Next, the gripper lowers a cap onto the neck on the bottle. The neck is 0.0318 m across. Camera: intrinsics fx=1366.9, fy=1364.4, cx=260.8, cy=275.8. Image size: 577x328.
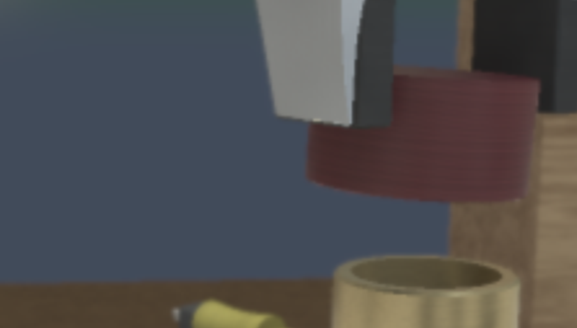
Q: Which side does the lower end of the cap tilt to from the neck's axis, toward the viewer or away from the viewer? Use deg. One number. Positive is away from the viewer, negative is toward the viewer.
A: -1
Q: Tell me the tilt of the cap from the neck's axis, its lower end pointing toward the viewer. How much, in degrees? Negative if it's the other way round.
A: 1
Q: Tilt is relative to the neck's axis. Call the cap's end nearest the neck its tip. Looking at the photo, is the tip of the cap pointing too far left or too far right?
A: It's pointing too far left.
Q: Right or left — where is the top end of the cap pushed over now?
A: It is pushed over to the right.
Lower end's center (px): [415, 185]
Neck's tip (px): [426, 272]
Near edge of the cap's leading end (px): [414, 200]
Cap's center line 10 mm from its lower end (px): [420, 127]
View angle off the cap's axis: 83 deg
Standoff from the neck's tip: 14.6 mm
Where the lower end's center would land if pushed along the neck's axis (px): [412, 268]
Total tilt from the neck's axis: 3 deg
